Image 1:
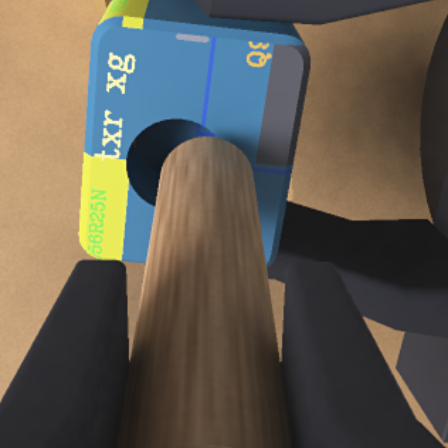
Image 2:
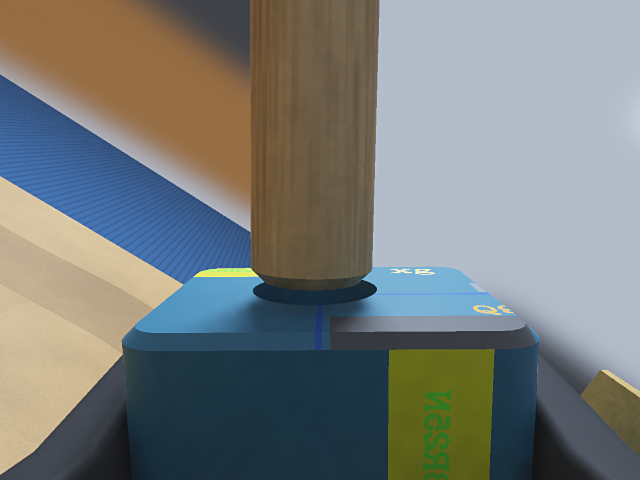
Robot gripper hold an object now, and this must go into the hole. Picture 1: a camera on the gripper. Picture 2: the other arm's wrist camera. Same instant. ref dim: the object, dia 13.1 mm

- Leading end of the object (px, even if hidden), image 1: (206, 176)
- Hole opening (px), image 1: (176, 166)
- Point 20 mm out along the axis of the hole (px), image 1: (173, 236)
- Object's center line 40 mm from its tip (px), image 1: (205, 356)
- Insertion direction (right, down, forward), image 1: [-0.03, -0.36, 0.93]
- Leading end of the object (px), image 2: (311, 280)
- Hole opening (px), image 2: (314, 288)
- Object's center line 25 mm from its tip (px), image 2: (314, 41)
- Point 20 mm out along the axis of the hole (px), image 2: (312, 114)
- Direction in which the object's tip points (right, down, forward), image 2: [-0.02, 0.99, 0.12]
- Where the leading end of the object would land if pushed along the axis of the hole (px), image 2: (311, 298)
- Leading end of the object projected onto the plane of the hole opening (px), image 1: (206, 170)
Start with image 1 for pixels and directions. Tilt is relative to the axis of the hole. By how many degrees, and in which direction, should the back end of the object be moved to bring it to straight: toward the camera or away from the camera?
1.7°, away from the camera
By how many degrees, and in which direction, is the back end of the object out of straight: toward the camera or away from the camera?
1.7°, toward the camera
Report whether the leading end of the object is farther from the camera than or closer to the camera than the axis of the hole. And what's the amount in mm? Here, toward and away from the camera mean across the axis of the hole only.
Farther, 0.7 mm
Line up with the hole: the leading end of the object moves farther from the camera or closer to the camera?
Closer
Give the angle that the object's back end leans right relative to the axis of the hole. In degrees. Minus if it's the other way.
-1.4
